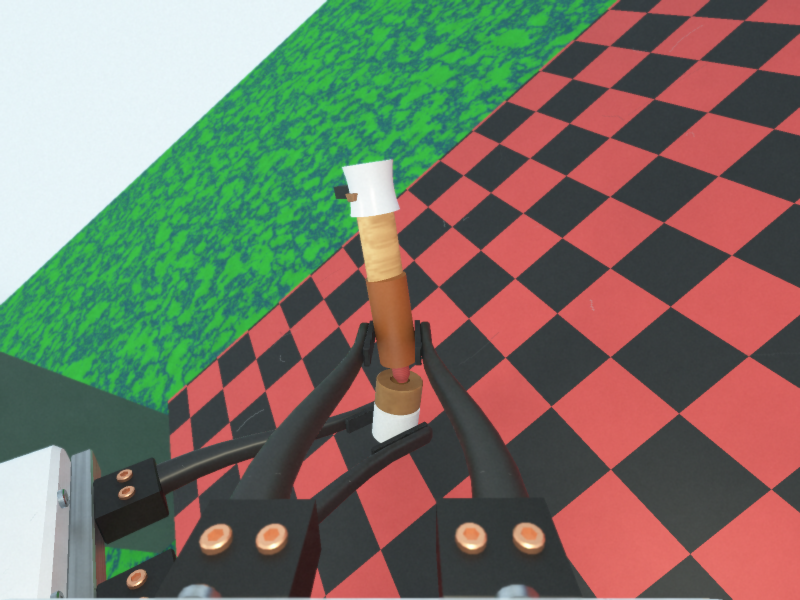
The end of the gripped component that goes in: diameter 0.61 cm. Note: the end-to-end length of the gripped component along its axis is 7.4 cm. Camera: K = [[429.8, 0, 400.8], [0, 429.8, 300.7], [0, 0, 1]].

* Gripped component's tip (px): (402, 380)
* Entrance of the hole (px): (399, 379)
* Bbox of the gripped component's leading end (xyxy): [397, 377, 407, 383]
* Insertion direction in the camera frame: [-0.09, 0.94, 0.33]
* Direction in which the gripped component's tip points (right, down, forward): [0.14, 0.94, 0.32]
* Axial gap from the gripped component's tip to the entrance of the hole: 0.6 mm
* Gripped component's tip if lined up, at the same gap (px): (400, 377)
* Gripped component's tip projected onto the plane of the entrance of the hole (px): (402, 381)
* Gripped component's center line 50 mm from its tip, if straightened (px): (417, 241)

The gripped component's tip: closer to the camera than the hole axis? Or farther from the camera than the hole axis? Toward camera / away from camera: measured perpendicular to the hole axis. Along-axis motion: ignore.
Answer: Closer
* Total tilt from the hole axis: 13.5 deg
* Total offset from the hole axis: 1.9 mm
